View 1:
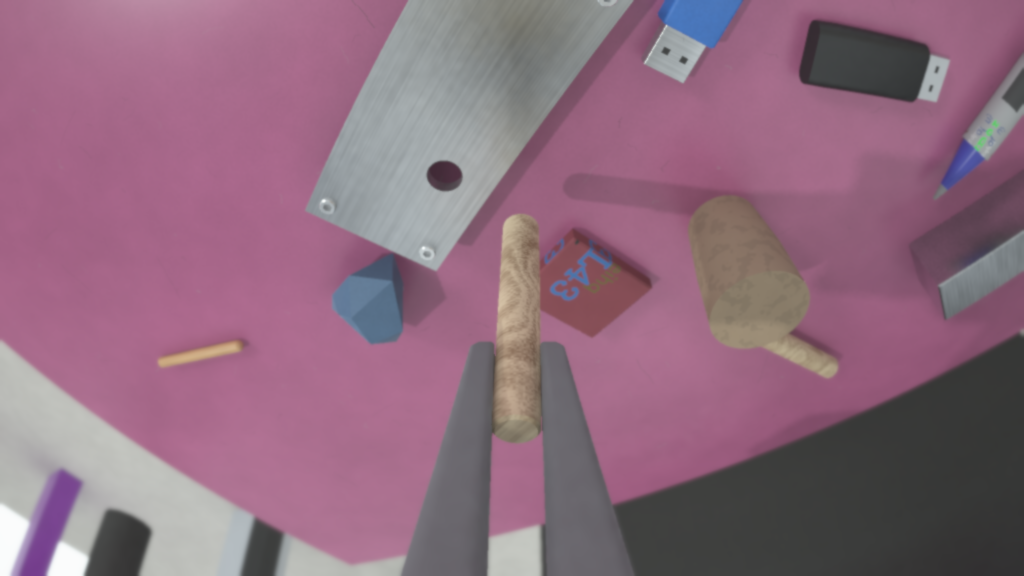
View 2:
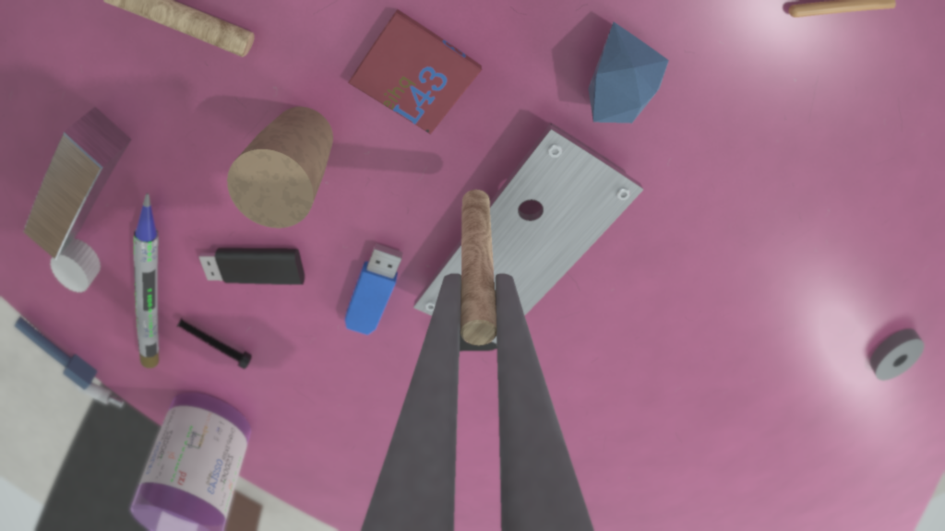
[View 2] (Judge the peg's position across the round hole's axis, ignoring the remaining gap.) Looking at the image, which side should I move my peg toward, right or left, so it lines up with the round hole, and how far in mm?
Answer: Right, 18.9 mm

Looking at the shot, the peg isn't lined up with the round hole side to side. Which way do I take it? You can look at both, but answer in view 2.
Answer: Right

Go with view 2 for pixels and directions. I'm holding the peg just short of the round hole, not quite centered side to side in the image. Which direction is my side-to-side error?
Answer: Leftward.

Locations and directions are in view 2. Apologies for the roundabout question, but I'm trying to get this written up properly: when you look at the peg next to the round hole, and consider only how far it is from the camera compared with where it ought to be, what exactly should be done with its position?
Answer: Move it farther from the camera

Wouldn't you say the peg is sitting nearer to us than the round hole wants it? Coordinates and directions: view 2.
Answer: Yes
